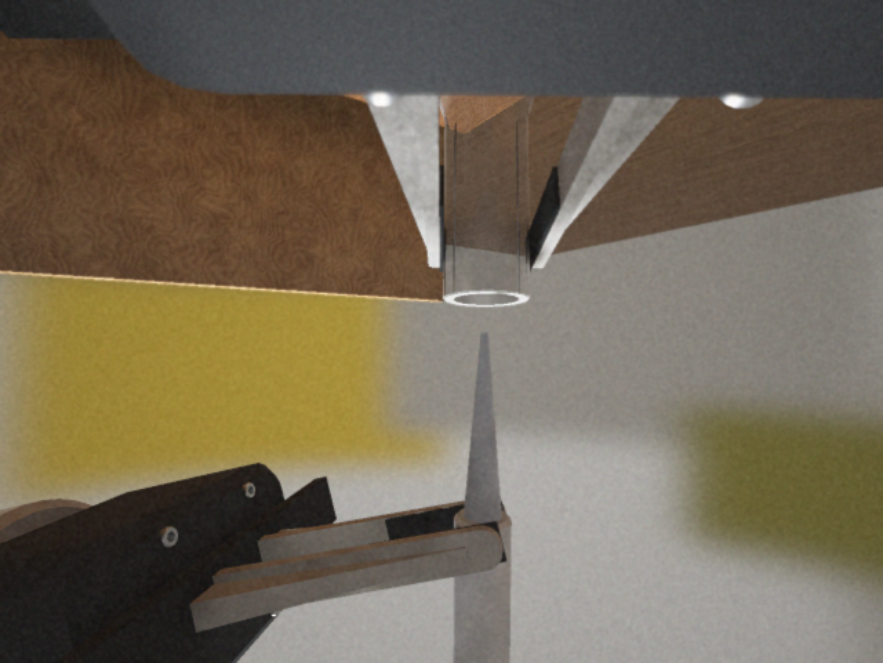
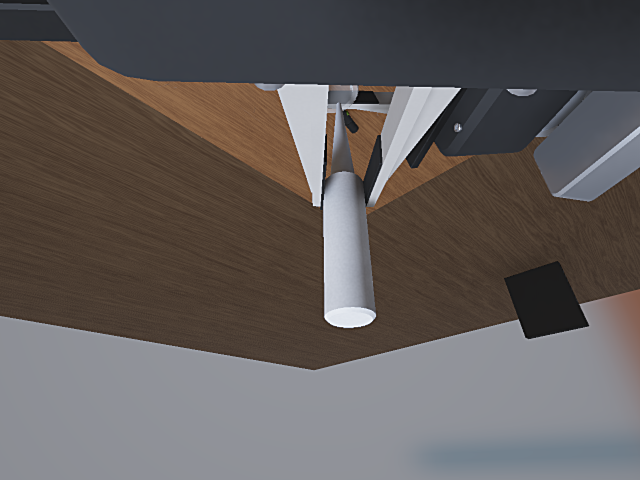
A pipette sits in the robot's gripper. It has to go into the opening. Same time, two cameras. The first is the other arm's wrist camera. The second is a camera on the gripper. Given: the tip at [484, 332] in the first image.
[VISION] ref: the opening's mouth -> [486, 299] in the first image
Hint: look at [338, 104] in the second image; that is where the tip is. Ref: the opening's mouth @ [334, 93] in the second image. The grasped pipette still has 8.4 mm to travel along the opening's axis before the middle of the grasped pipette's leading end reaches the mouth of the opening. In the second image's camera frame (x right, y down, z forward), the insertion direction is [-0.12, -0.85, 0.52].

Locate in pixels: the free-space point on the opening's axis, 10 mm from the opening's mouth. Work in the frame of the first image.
[486, 338]

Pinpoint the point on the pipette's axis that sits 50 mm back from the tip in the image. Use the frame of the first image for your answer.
[482, 528]

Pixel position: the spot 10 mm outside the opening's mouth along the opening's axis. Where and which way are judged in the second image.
[337, 107]

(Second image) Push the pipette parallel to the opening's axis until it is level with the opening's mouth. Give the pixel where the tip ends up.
[336, 92]

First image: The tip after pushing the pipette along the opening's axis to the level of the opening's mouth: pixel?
[484, 299]

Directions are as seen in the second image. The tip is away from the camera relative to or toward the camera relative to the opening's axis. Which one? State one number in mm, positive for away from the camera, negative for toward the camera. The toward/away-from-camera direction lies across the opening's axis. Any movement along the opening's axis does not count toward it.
-0.2

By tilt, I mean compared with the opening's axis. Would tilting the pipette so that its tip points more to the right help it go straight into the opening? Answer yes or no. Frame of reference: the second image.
no

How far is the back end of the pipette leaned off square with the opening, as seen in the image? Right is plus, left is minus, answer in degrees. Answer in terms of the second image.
-6°

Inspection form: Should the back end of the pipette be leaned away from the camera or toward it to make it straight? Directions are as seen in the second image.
The back end should be leaned 3° away from the camera.

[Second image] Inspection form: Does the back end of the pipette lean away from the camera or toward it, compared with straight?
The back end leans 3° toward the camera.

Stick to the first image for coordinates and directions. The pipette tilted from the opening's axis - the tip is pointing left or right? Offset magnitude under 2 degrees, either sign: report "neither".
neither

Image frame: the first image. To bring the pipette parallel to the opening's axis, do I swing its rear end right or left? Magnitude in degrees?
Right, 1 degree
